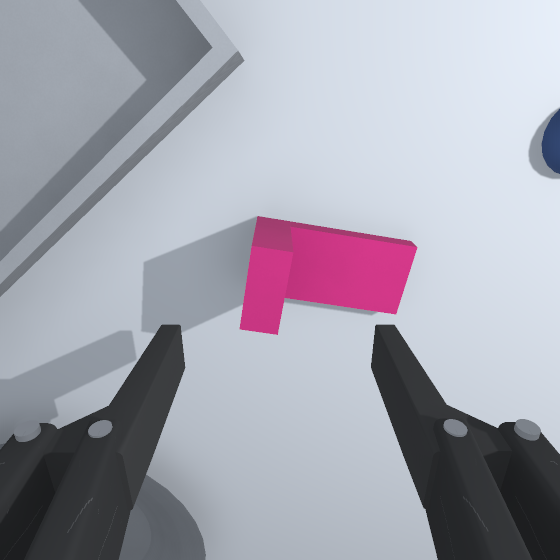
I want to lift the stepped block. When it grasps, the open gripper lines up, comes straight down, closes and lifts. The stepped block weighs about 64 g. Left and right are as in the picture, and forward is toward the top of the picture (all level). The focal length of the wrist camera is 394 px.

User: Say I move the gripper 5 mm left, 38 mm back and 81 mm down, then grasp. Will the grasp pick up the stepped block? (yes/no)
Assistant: no
